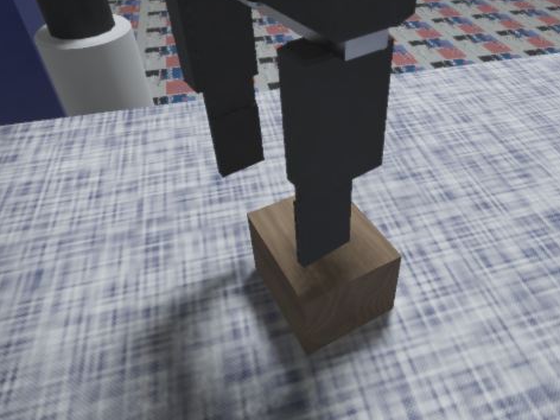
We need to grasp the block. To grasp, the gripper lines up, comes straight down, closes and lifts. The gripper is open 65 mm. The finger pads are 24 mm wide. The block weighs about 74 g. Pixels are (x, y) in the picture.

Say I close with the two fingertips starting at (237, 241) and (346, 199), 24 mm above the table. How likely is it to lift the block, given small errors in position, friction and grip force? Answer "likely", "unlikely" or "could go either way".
likely
